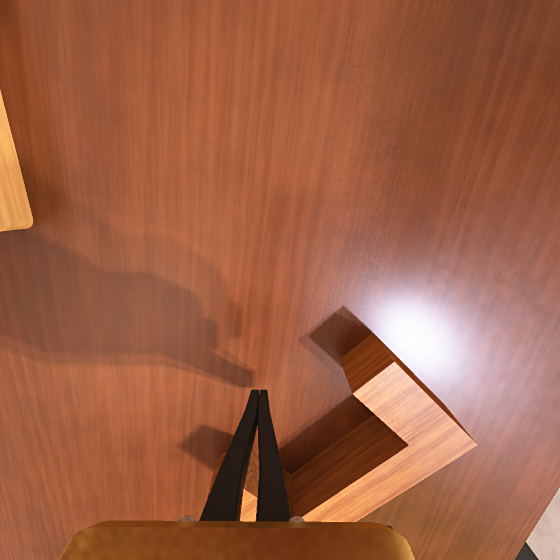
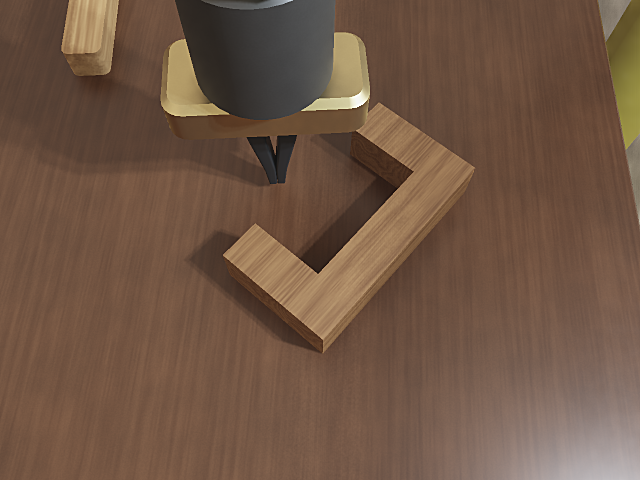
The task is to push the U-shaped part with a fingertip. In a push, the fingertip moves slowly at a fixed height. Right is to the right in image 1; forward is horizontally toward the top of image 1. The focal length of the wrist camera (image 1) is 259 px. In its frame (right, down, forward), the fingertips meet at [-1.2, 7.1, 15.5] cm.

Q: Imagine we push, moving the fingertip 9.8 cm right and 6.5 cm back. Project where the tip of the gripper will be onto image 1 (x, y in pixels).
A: [407, 477]

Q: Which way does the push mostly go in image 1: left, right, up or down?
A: right

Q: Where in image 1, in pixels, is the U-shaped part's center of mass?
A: [340, 460]

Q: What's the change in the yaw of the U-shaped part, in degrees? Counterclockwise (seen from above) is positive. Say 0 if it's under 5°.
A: -23

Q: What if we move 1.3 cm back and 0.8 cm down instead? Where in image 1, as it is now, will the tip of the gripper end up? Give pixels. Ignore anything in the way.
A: [260, 406]

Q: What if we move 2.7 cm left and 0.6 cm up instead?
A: [212, 406]

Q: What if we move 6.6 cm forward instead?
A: [256, 294]

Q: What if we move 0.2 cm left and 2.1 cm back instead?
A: [256, 425]

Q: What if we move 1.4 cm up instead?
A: [257, 416]
